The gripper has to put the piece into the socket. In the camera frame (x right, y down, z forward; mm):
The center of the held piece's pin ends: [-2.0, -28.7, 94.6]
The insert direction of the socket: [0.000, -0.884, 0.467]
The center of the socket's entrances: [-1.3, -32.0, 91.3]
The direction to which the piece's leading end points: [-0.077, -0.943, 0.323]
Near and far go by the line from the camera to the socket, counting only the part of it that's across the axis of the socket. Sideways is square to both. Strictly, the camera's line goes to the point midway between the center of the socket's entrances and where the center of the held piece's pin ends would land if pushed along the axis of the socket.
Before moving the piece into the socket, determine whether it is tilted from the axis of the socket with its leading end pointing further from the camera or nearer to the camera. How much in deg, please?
Nearer, 9°
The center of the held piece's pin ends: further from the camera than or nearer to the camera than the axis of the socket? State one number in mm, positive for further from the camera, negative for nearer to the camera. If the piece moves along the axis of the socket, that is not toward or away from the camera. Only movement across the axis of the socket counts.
4.5
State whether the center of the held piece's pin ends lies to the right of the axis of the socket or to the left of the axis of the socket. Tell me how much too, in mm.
Left, 0.6 mm
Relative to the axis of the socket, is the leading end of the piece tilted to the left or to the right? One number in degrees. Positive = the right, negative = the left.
-5
